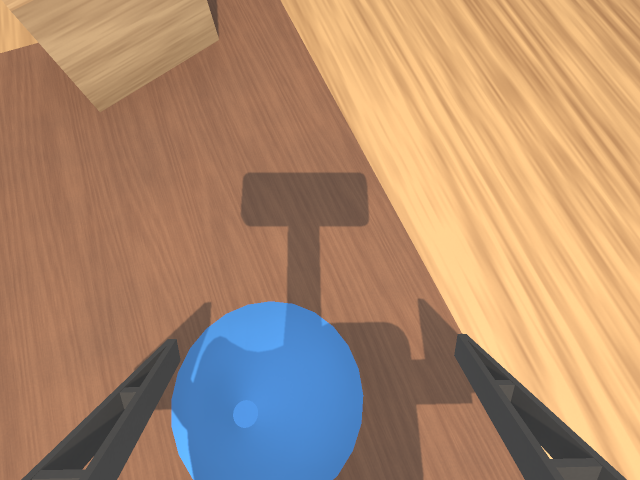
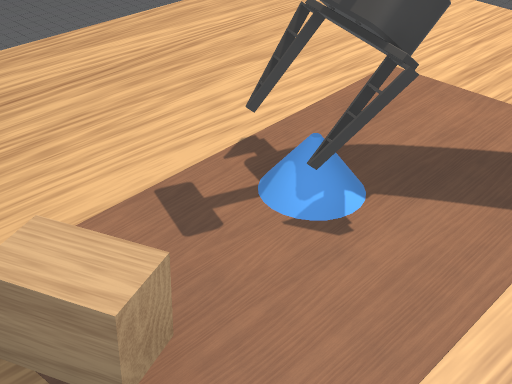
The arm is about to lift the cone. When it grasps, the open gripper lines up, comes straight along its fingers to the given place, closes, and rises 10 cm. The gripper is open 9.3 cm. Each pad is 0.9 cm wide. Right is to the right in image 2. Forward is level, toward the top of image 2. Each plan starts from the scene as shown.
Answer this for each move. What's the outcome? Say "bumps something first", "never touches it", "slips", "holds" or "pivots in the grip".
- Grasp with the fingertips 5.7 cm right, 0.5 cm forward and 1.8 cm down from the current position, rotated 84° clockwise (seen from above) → bumps something first
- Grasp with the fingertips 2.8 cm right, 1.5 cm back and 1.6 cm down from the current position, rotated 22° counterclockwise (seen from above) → slips
